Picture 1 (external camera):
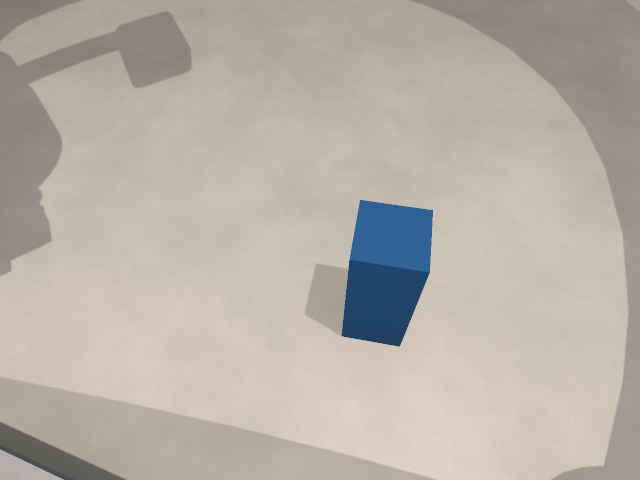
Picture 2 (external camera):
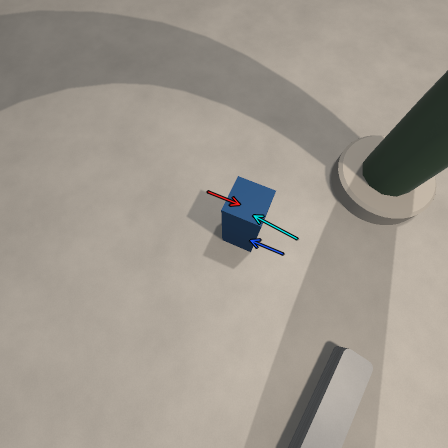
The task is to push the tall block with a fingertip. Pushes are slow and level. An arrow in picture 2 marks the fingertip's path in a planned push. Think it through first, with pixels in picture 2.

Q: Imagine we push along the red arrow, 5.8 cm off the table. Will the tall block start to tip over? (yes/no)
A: Center of mass: (245, 219)
Path: (208, 191) to (239, 204)
The push is 5.8 cm up, and the edge of the base is 1.4 cm past the center of mass.
Tipping takes table friction over about 0.2, and most tables have more.
Answer: yes
